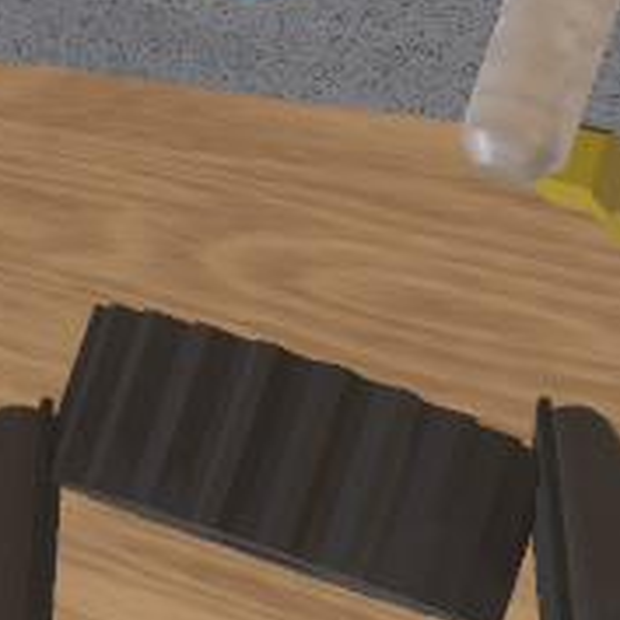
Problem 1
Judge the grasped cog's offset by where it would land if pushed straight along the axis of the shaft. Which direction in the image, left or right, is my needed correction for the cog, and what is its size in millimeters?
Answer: Right, 5 mm
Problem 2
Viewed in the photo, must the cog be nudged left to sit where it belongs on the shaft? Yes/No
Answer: No
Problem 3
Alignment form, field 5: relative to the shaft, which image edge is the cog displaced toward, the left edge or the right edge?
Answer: Left edge
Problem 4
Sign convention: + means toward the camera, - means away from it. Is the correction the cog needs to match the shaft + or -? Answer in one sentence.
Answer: The correction is -.
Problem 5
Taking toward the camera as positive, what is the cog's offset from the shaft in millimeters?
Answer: 2 mm
